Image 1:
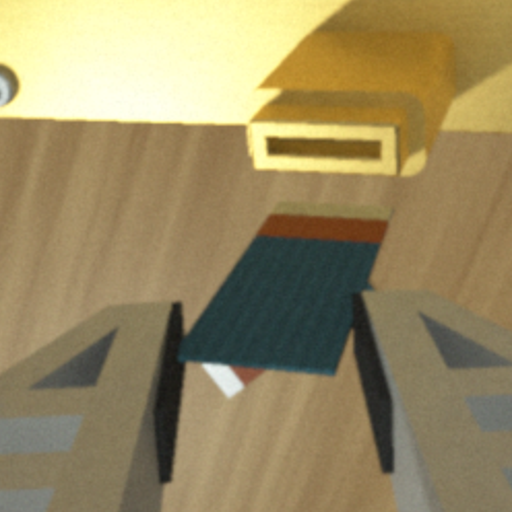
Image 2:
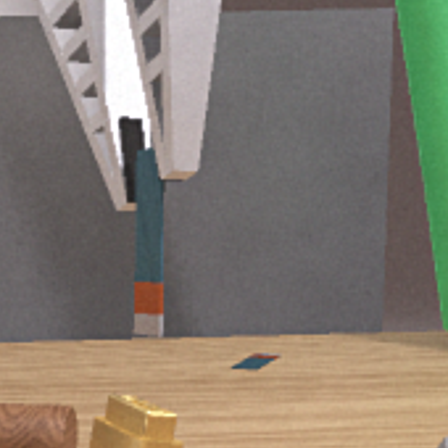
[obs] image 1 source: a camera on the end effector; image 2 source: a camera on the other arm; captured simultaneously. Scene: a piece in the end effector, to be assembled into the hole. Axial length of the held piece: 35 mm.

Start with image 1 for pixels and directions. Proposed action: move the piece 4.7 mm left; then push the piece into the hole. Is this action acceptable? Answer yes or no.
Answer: No. Tilt the piece's back end 4° left and 8° toward the bottom of the picture, pivoting on its tip. Then make that move, and push it straight in.
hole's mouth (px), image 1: [322, 148]
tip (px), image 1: [335, 207]
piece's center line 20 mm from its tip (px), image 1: [295, 282]
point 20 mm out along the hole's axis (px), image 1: [268, 228]
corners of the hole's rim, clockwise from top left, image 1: [267, 138], [378, 142], [379, 159], [268, 154]
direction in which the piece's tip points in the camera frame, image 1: [0.26, -0.29, 0.92]
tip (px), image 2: [147, 335]
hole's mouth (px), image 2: [142, 403]
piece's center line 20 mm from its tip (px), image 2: [149, 229]
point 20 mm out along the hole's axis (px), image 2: [161, 299]
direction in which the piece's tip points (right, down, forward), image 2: [-0.01, 0.99, 0.10]
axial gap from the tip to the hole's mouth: 12.6 mm
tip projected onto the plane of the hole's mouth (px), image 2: [136, 399]
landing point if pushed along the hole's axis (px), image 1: [363, 158]
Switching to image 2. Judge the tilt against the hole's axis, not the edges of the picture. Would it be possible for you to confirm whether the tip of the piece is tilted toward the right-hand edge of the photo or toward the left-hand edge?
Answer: It is tilted toward the right-hand edge.
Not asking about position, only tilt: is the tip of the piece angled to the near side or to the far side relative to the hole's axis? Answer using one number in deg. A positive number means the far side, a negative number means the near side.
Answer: -1
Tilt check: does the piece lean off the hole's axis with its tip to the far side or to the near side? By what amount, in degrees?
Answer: near side, 1°
